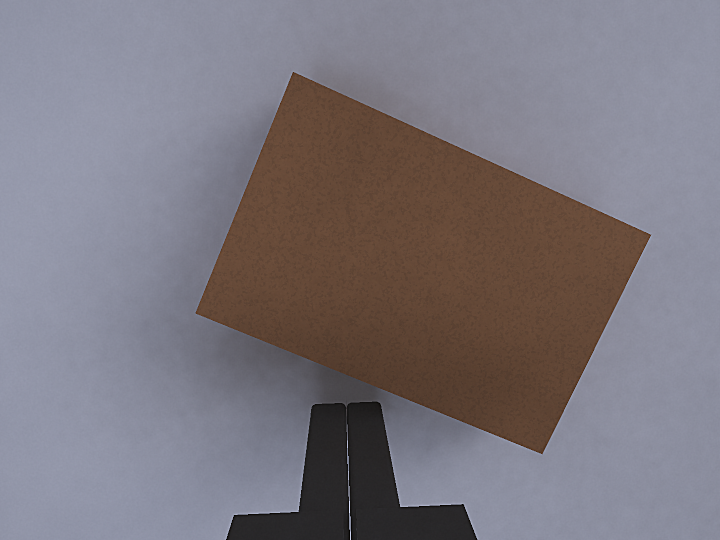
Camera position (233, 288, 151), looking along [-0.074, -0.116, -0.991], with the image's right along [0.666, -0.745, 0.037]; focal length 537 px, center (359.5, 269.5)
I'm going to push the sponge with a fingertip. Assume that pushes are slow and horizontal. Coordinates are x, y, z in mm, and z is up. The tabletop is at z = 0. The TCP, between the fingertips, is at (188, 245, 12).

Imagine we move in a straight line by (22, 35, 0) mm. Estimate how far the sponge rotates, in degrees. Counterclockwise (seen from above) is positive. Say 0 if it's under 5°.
-25

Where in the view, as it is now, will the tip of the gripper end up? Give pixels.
(302, 285)

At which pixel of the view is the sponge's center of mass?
(416, 266)
